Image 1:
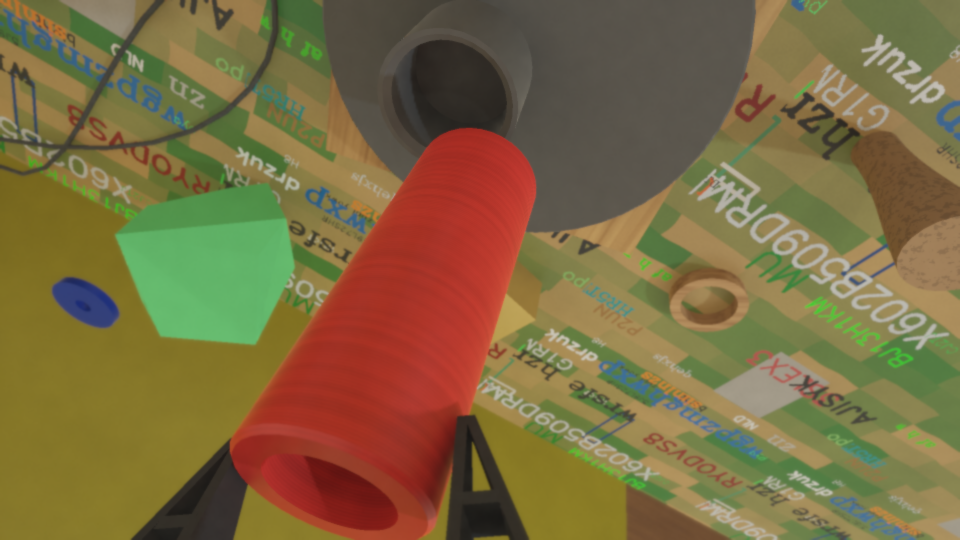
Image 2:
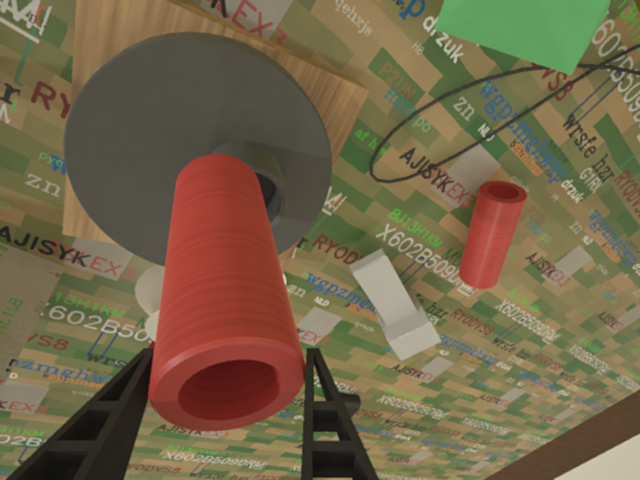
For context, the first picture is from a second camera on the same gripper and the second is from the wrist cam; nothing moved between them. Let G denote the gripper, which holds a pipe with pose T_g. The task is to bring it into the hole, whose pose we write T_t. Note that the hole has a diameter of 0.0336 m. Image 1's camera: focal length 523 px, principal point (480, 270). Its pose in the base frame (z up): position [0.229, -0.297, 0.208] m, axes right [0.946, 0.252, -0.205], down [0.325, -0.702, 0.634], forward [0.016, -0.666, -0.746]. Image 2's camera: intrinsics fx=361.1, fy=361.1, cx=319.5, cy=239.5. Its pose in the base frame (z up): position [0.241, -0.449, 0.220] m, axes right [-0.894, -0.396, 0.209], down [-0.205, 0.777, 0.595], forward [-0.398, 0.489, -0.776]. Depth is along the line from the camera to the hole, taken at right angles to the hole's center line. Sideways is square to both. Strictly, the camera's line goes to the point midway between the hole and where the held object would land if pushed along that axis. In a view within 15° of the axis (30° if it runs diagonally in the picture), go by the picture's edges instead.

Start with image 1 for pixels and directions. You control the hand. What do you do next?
Shift the pipe 17.2 mm left and 8.4 mm toward the camera. Then slide it straight in.
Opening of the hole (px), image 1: (446, 104)
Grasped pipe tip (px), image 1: (476, 184)
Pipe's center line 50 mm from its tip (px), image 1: (415, 312)
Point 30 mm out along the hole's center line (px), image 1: (414, 155)
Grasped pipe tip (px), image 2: (219, 192)
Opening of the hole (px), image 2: (245, 205)
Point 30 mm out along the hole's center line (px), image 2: (249, 243)
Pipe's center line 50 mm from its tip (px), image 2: (224, 273)
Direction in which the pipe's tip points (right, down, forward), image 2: [-0.25, -0.58, 0.78]
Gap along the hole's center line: 15.6 mm
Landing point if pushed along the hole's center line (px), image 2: (219, 175)
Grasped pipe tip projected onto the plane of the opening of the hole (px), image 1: (487, 157)
